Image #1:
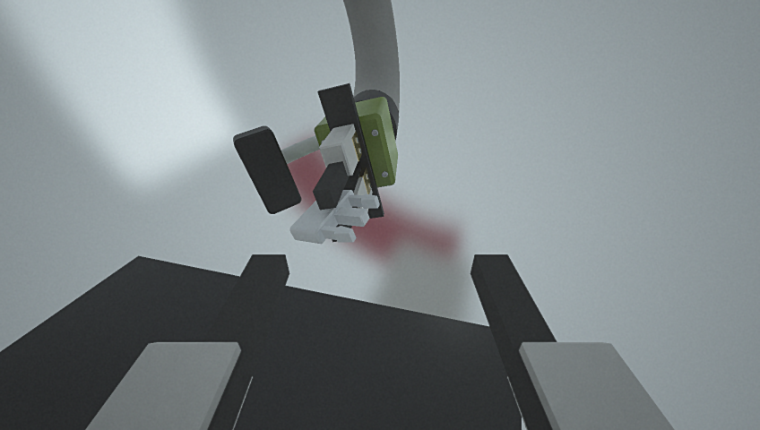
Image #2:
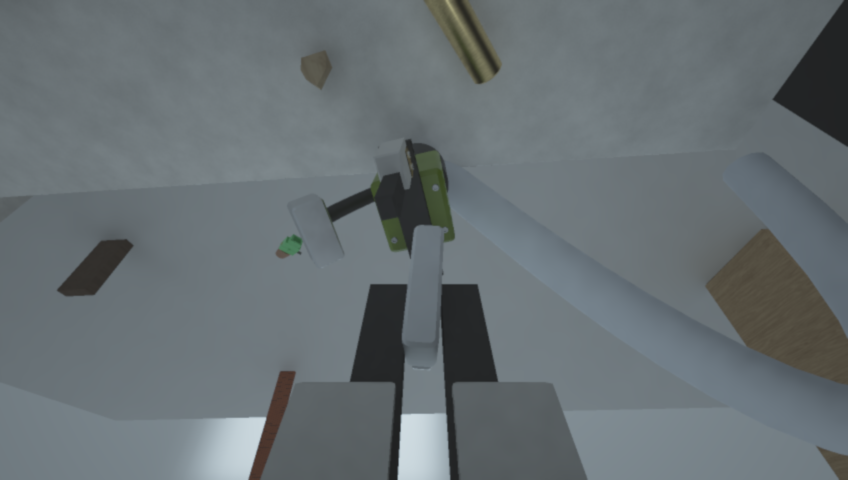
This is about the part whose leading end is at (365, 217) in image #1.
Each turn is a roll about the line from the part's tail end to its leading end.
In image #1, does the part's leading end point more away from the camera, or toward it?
toward
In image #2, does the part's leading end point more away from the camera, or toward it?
away
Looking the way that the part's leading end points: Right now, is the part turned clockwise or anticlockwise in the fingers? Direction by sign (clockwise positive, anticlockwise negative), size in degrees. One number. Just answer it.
4.2
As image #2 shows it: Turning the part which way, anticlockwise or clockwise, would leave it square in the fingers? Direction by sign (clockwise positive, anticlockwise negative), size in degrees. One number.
-4.2
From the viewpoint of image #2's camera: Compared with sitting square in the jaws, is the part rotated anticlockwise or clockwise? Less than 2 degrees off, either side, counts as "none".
clockwise
